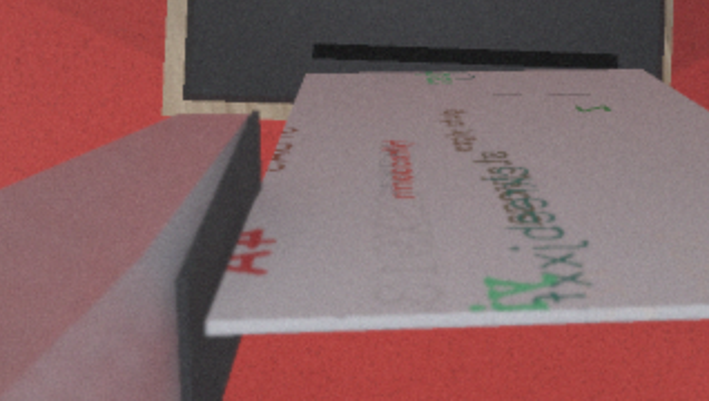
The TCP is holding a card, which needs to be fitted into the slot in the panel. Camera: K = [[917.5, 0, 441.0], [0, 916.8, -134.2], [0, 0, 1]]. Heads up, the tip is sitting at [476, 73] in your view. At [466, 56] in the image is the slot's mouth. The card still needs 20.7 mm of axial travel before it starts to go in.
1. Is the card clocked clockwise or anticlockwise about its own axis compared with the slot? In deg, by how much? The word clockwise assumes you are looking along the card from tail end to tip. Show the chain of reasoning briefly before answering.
Across its tip, its midline runs from [314, 76] to [633, 71]
Matched to the slot, that would run from [315, 69] to [633, 78]
So it's rolled about 2° anticlockwise
Answer: 2 degrees anticlockwise
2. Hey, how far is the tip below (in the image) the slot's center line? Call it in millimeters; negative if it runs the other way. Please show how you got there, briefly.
Tip at [476, 73], slot at [466, 56]
Gap along the axis ≈ 20.7 mm
Pushed straight in, it lands at [467, 50]
Its miss has a component of 6.4 px toward the top of the picture
Scale that way ≈ 5.49 px/mm
Offset = 6.4 / 5.49 = 1.2 mm
Answer: -1.2
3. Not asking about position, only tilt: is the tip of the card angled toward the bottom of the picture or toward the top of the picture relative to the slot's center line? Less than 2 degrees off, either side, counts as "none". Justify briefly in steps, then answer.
Tip at [476, 73]
50 mm back along its center line: [527, 162]
If it were straight, that would be at [513, 174]
The difference has a component of 11.0 px toward the top of the picture
At about 9.5 px/mm, that's 11.0 / 9.5 = 1.2 mm
Its tail end leans asin(1.2 / 50) = 1° that way, so its tip points toward the bottom of the picture
Answer: none
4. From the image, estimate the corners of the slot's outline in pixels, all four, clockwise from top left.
[313, 43], [618, 54], [618, 69], [312, 58]
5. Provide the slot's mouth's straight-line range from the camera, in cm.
17.1 cm
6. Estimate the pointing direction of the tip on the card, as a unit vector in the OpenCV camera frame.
[-0.07, 0.04, 1.00]
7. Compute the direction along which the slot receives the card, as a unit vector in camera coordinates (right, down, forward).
[-0.04, 0.01, 1.00]
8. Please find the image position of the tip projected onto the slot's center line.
[475, 81]
